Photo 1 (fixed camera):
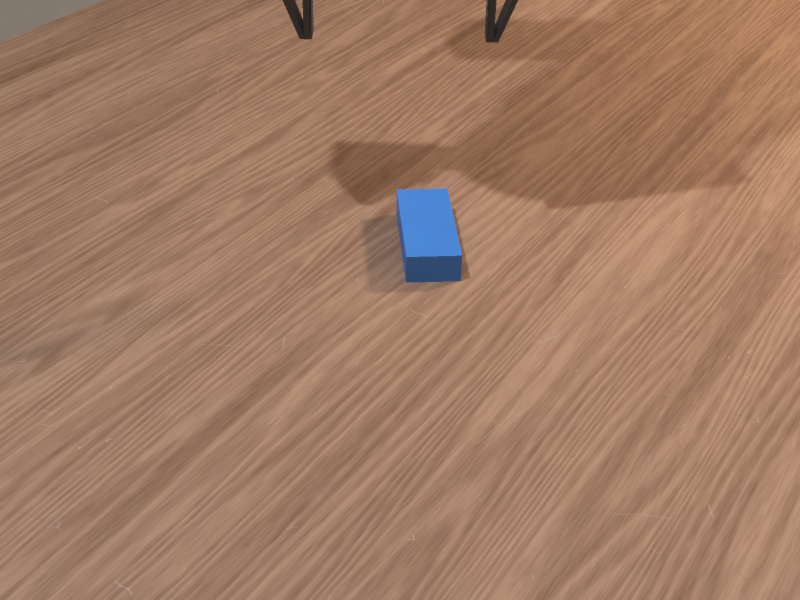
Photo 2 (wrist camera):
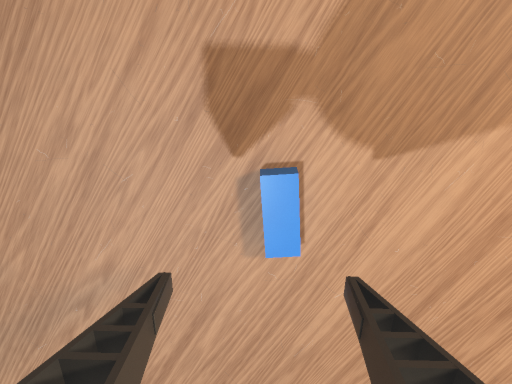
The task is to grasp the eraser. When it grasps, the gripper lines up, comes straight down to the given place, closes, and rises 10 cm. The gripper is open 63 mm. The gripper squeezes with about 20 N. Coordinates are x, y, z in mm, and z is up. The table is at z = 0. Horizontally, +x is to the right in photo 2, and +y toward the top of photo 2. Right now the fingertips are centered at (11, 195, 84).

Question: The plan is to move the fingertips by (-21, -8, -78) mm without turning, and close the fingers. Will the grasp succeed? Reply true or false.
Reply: false

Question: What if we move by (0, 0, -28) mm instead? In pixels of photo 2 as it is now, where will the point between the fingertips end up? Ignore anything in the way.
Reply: (258, 244)

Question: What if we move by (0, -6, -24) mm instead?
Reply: (258, 260)

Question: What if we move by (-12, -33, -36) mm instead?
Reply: (235, 293)

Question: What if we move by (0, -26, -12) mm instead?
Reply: (259, 315)

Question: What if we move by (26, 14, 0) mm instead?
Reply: (332, 251)

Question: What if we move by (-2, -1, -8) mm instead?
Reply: (252, 271)

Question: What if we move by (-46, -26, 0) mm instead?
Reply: (142, 335)
